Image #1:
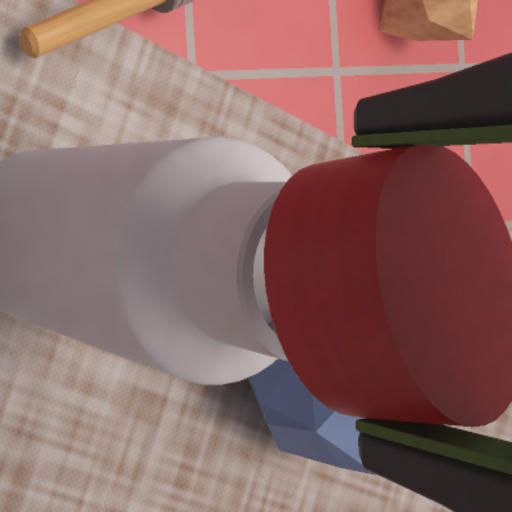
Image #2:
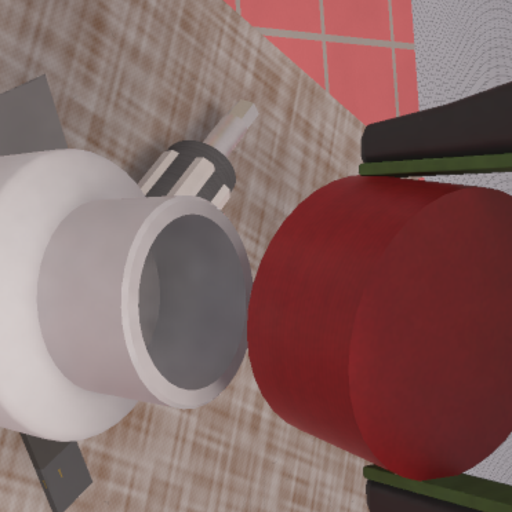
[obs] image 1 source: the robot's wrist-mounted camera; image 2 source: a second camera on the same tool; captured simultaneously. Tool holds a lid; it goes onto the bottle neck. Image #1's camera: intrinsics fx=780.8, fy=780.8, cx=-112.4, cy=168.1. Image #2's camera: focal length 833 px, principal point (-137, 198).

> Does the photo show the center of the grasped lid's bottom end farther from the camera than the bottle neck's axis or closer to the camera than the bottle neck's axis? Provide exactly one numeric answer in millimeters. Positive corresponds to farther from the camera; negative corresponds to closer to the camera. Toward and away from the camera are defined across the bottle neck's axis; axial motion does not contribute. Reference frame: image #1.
-11.5

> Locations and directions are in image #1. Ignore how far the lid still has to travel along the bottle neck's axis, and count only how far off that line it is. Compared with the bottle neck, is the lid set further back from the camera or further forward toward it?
Further forward

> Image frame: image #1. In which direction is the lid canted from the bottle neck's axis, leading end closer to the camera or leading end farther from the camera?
Closer

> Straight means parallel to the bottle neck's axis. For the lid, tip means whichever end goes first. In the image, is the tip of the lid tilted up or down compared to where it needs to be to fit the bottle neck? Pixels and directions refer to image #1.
down

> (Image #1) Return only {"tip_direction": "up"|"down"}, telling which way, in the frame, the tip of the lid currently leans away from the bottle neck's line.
{"tip_direction": "down"}

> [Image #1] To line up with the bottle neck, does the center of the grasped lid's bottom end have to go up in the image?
Yes

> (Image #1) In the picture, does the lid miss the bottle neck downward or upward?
It misses downward in the picture.

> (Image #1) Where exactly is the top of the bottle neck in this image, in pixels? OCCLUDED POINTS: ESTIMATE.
(313, 273)

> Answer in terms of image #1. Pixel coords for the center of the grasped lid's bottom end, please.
(342, 286)

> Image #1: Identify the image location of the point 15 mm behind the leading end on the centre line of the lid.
(454, 280)

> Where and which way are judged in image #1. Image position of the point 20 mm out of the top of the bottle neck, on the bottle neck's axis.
(424, 288)

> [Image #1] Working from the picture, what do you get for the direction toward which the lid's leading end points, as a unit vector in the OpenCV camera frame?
[-0.50, 0.18, 0.85]

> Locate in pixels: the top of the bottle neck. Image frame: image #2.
(195, 301)

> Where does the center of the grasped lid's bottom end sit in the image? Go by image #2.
(348, 306)

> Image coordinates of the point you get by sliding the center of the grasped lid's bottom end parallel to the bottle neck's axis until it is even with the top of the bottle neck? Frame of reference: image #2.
(240, 299)

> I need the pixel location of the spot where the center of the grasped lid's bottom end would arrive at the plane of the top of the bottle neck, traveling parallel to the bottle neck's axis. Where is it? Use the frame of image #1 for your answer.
(259, 273)

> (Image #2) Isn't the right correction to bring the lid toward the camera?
Yes

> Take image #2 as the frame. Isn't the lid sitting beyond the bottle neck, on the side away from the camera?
Yes
